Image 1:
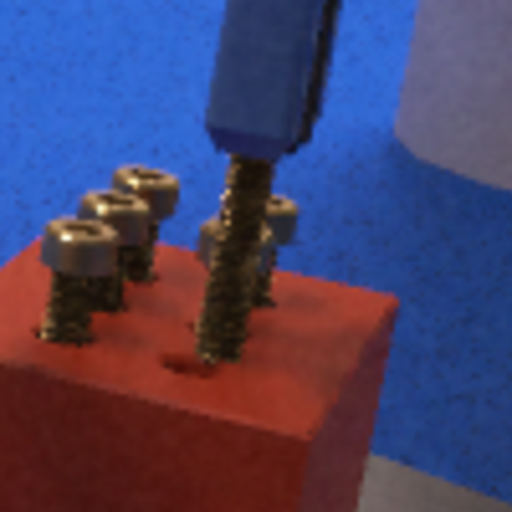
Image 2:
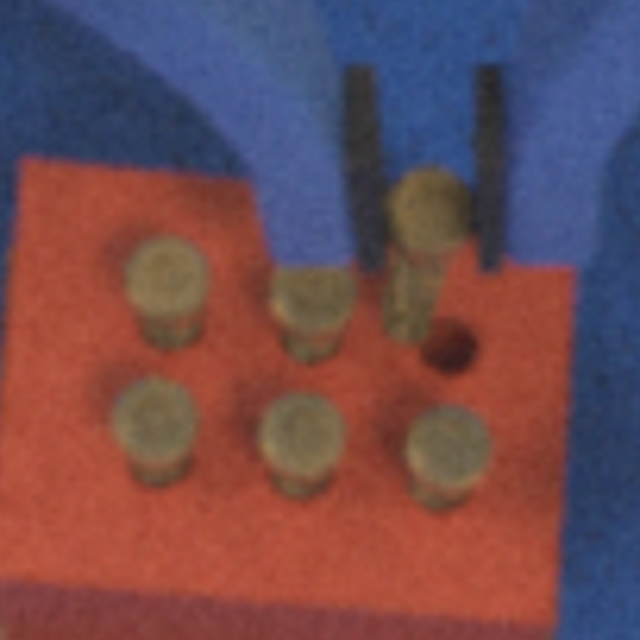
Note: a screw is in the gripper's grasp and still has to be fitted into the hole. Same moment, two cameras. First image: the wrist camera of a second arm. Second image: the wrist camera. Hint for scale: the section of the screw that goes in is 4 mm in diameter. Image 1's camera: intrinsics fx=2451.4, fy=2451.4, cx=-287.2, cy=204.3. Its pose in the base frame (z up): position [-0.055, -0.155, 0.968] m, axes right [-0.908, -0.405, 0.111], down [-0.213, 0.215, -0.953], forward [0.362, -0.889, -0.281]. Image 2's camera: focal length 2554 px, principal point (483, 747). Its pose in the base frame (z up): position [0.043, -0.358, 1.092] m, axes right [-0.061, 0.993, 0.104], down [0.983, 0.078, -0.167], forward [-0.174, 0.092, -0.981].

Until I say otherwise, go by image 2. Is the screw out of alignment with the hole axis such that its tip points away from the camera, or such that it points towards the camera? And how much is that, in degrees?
0°
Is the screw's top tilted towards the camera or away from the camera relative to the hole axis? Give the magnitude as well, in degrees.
0°
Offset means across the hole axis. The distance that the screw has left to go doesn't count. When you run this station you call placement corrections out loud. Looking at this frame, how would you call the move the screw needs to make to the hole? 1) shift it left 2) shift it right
2
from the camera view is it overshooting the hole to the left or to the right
to the left
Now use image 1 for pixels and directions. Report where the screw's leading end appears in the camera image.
(217, 356)
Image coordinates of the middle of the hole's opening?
(191, 365)
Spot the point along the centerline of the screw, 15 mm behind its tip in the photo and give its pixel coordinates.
(249, 182)
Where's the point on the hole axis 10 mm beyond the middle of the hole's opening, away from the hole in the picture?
(211, 248)
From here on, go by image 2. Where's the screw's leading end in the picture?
(406, 321)
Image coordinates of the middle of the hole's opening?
(448, 344)
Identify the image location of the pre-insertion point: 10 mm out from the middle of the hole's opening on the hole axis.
(461, 299)
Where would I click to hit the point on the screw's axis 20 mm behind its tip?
(428, 225)
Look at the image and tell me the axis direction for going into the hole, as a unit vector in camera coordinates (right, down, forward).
[-0.10, 0.17, 0.98]
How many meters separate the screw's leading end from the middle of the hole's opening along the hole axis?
0.0002 m
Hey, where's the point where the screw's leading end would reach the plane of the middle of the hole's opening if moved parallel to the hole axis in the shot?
(406, 322)
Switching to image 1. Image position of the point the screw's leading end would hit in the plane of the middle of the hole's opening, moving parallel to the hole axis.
(217, 358)
